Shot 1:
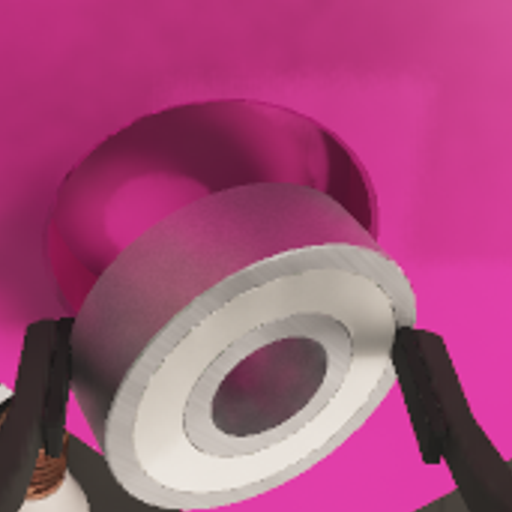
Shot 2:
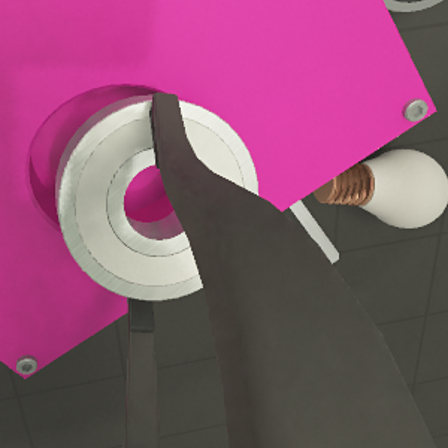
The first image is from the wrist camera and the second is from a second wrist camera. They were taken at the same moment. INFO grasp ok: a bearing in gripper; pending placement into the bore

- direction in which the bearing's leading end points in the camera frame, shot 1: [-0.44, -0.56, 0.70]
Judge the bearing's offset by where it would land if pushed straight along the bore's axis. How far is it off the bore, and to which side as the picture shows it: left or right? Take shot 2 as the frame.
5.9 mm to the right
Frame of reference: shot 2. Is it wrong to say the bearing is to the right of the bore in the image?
No
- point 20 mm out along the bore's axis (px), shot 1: [232, 341]
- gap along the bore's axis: 9.3 mm
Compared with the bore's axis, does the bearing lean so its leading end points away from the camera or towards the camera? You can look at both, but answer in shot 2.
away
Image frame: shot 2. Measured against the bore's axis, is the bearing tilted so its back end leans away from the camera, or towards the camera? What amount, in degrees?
18° towards
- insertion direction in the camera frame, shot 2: [-0.15, -0.43, 0.89]
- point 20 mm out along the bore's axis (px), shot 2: [131, 214]
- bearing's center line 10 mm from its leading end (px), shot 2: [158, 197]
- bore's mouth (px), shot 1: [213, 246]
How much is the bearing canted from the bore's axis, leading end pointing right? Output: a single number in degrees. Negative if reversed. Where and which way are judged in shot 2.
-7
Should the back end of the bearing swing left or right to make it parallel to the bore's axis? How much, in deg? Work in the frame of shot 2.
7° left
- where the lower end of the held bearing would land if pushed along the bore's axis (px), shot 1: [214, 277]
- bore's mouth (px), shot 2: [120, 171]
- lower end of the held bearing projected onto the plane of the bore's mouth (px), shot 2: [143, 169]
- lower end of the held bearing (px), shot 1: [222, 319]
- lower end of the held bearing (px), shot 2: [148, 188]
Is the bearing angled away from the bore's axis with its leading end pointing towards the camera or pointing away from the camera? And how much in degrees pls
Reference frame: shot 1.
5° towards
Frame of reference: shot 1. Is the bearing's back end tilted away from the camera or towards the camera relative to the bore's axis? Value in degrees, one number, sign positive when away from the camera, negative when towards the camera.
+5
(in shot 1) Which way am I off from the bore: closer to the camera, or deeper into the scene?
Deeper into the scene.
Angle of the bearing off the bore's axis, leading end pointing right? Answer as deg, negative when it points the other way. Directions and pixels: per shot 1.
-19
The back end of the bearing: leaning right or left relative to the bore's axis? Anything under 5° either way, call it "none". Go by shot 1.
right
